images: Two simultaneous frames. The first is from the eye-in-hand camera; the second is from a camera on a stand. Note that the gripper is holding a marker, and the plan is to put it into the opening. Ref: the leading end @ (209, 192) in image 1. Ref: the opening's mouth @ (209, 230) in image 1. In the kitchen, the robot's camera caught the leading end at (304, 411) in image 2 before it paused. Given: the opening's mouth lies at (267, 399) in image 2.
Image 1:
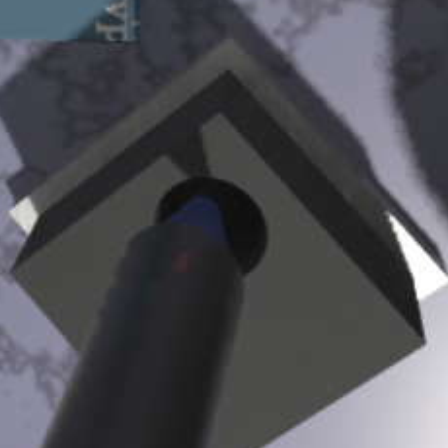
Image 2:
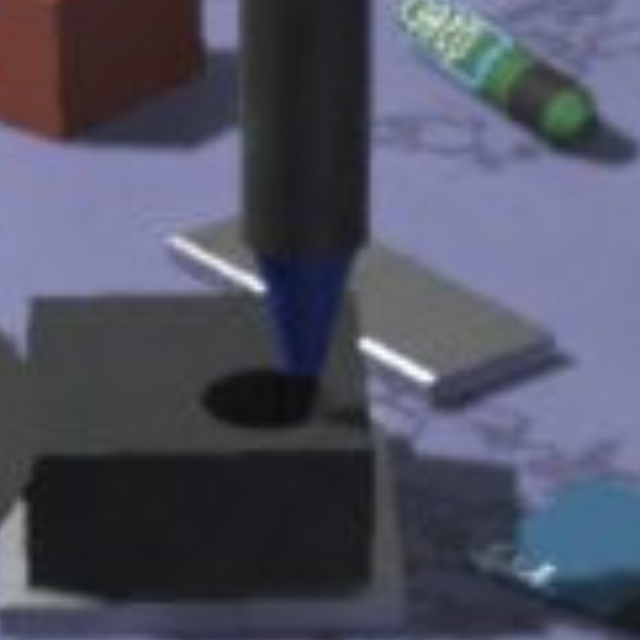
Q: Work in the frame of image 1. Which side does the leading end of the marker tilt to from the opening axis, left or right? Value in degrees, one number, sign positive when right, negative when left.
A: 3.5

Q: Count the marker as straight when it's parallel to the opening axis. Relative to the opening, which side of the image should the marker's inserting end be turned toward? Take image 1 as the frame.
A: Left

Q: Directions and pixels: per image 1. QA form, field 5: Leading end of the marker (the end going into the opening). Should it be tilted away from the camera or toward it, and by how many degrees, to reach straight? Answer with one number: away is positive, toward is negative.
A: 3.5°

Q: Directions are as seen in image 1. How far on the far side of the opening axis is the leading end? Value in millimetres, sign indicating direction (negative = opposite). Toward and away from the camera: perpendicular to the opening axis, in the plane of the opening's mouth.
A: -7
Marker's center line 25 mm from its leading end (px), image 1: (184, 271)
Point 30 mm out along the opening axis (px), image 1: (193, 325)
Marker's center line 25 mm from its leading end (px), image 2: (305, 253)
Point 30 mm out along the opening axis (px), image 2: (265, 215)
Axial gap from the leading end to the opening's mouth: 0 mm
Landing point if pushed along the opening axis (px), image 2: (304, 413)
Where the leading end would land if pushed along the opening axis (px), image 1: (209, 192)

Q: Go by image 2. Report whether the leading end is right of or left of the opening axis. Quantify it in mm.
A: 6 mm right

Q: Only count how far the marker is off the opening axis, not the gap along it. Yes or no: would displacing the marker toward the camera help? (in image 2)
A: No
